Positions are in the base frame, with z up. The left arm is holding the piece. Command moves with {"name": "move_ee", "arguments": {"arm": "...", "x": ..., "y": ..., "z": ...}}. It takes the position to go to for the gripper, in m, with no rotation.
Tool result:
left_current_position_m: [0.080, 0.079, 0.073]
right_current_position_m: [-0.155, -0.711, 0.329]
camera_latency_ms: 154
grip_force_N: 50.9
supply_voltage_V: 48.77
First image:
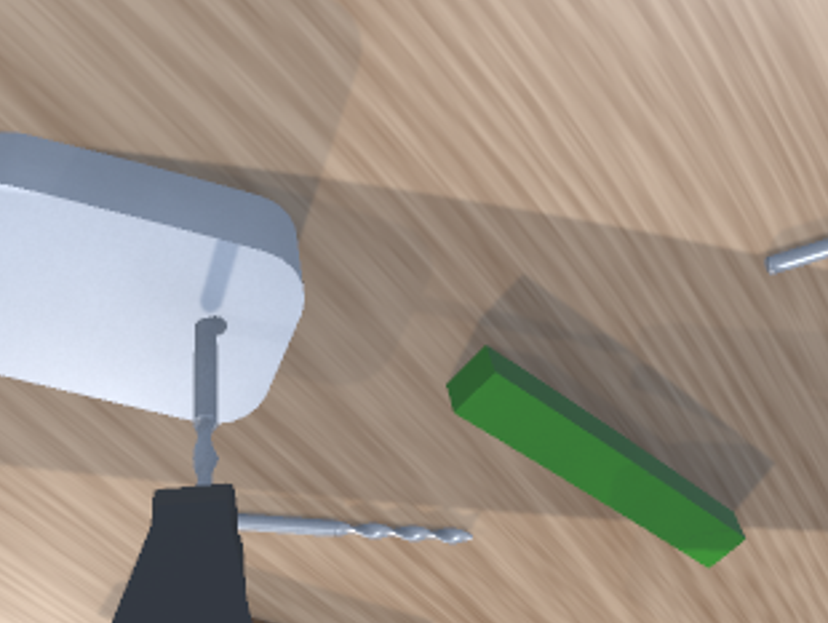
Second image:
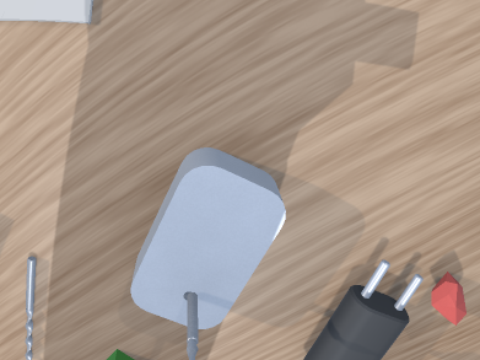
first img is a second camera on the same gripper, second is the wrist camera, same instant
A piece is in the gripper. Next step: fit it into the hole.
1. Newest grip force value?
50.9 N
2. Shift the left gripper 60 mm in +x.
{"name": "move_ee", "arguments": {"arm": "left", "x": 0.140, "y": 0.079, "z": 0.073}}
